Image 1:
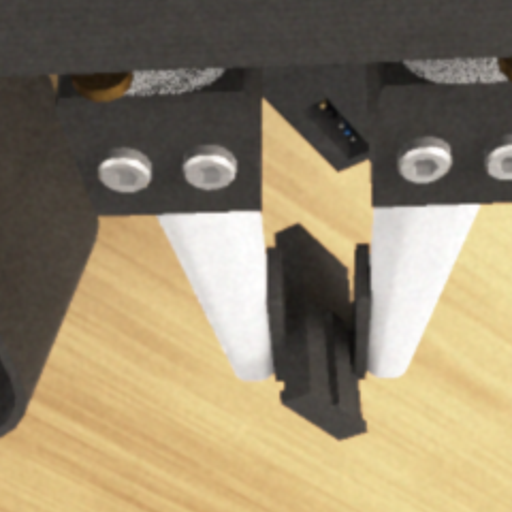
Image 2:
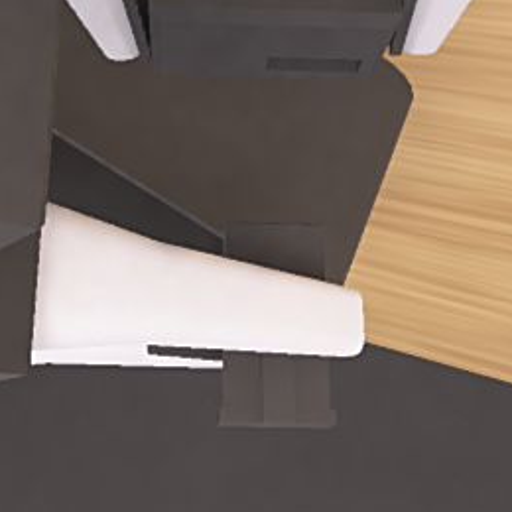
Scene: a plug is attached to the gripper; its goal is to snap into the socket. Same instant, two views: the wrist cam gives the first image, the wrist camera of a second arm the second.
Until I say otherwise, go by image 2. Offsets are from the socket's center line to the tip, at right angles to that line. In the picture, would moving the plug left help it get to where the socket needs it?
No
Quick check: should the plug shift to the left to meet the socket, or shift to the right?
It should shift to the right.
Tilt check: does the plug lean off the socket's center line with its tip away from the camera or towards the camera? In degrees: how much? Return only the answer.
away, 4°
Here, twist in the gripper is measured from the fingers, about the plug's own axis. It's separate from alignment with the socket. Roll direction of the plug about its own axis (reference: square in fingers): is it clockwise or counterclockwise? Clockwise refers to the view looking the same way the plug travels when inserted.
counterclockwise
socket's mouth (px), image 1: [338, 130]
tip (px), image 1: [312, 249]
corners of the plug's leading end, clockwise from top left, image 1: [273, 231], [298, 220], [348, 266], [324, 276]
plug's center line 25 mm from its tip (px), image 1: [323, 390]
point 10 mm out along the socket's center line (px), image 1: [340, 178]
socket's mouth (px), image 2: [313, 65]
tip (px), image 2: [272, 226]
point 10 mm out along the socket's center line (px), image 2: [314, 121]
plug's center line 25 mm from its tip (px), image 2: [275, 392]
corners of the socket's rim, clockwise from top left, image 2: [268, 57], [362, 60], [356, 72], [265, 70]
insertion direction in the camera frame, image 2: [0.01, -0.94, 0.34]
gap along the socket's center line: 27.1 mm
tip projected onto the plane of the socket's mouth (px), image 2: [270, 67]
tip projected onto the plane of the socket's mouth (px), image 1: [309, 110]
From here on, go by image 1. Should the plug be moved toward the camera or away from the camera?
away from the camera
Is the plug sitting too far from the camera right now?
No
